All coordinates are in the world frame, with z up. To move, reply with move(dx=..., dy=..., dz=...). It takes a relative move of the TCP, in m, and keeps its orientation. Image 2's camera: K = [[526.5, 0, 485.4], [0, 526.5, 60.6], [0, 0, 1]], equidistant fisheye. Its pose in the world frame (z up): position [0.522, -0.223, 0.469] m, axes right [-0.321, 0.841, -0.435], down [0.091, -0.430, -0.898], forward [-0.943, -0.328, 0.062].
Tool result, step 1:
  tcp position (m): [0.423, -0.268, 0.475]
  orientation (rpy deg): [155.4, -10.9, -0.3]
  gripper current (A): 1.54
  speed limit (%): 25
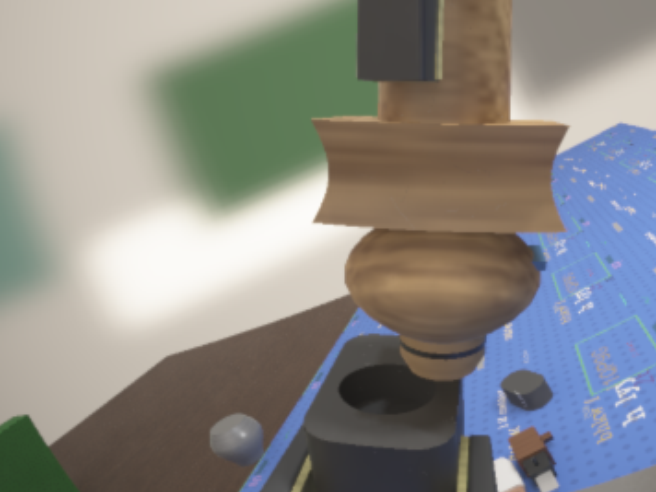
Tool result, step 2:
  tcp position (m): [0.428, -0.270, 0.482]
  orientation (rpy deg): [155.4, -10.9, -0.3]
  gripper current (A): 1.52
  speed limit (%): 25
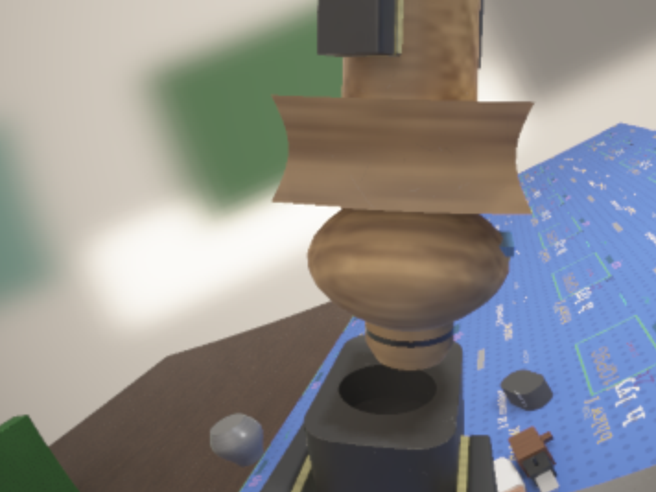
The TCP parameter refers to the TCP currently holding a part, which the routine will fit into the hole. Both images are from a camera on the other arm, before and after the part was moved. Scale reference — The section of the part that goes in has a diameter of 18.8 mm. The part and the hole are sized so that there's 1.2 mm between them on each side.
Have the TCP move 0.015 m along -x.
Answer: move(dx=-0.015, dy=0.000, dz=0.000)
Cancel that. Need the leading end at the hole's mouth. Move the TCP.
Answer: move(dx=0.005, dy=-0.006, dz=-0.005)
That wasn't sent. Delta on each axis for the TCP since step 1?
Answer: [0.005, -0.002, 0.007]
